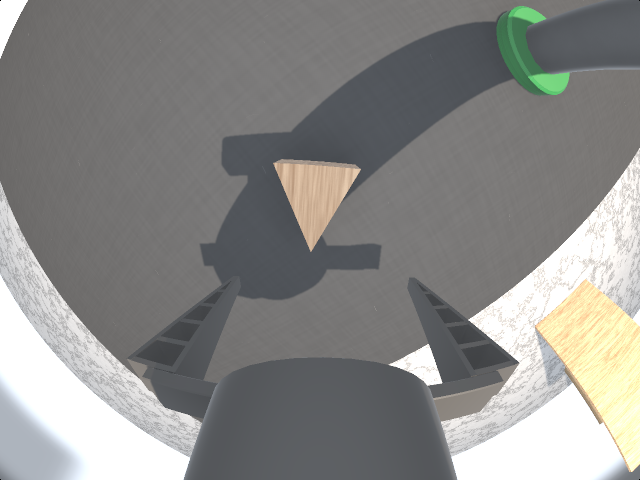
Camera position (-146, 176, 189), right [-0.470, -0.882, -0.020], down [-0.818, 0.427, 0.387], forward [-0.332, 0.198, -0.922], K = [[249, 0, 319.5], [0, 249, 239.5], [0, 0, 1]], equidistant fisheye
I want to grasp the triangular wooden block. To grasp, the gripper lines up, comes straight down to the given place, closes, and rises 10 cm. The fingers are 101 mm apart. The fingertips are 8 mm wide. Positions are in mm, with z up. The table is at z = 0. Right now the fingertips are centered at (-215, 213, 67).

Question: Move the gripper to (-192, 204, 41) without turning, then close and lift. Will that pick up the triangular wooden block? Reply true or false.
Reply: false
